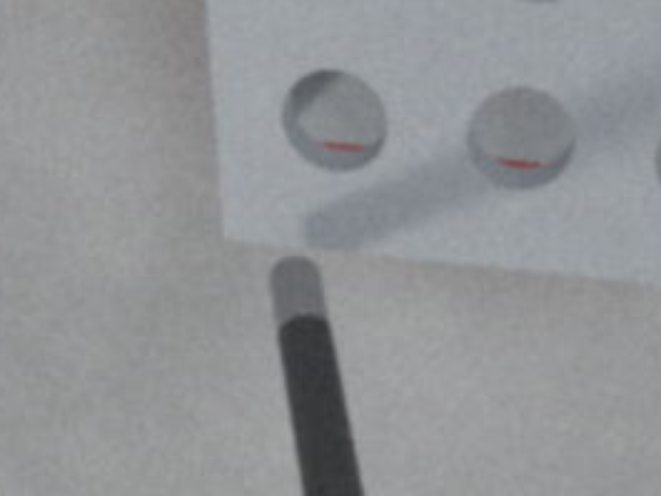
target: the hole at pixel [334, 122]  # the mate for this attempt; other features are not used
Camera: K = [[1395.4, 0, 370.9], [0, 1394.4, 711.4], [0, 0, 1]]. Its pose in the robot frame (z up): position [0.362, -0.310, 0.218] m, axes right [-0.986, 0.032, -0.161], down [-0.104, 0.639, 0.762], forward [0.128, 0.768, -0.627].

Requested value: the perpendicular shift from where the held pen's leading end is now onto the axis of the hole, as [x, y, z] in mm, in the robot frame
[-5.6, -18.4, 0.0]

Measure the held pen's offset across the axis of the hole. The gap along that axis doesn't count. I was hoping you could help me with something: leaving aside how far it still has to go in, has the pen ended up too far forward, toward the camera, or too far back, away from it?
back

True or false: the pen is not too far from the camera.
False

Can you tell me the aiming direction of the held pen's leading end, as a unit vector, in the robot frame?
[0.30, -0.11, -0.95]

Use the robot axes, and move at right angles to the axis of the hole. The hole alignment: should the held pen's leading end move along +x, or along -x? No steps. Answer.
-x

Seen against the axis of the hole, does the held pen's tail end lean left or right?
right

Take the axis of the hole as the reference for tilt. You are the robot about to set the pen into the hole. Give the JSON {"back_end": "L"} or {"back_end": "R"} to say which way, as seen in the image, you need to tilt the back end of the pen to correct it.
{"back_end": "L"}
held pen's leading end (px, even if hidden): x=293, y=273
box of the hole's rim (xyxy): [282, 69, 387, 172]
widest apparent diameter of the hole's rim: 110 px
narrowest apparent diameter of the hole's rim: 98 px
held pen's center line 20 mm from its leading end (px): x=312, y=377
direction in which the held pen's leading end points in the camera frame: [-0.15, -0.82, 0.55]
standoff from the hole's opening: 4.9 mm
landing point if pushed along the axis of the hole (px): x=300, y=252
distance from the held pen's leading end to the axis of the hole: 19.2 mm
